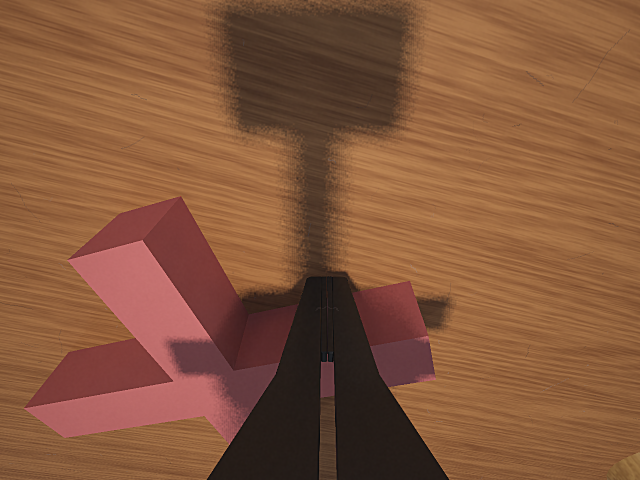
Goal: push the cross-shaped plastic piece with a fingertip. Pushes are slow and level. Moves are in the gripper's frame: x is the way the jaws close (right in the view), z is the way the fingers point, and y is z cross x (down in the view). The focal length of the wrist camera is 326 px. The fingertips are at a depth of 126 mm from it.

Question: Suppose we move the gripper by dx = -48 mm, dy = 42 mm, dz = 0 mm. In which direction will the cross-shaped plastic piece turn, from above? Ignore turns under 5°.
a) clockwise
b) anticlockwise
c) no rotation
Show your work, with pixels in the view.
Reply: The push goes from [326, 280] to [224, 351].
In the view, it goes mostly left.
The center of mass is at [227, 363]. Projected to the push's height, it's at [232, 345].
The push's line passes through the center of mass.
Pushing left, through the center of mass, slides it with almost no turn.
Answer: c
